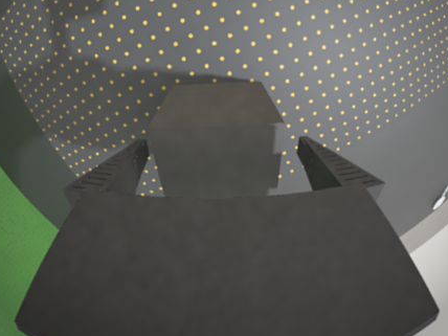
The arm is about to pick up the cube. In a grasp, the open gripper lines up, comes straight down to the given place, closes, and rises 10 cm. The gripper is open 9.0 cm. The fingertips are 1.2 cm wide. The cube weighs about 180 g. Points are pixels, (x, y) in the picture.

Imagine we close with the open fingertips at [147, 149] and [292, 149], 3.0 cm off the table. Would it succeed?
Yes
